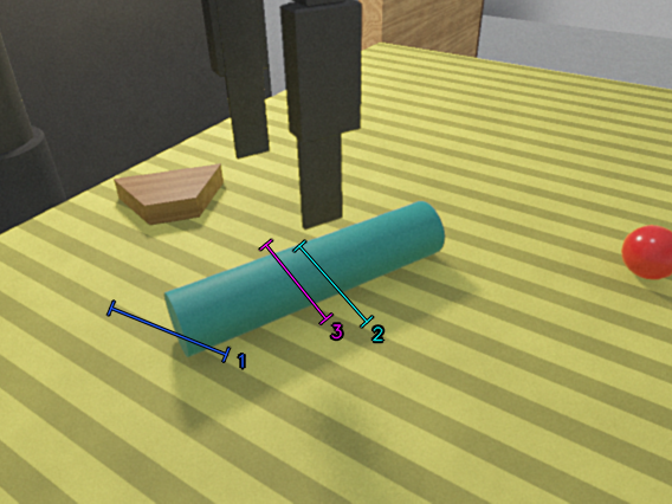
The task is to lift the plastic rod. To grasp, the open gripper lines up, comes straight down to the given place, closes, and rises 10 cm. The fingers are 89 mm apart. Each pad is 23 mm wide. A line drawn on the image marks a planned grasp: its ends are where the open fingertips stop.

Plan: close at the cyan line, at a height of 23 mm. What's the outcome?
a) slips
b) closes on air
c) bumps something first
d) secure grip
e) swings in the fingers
d
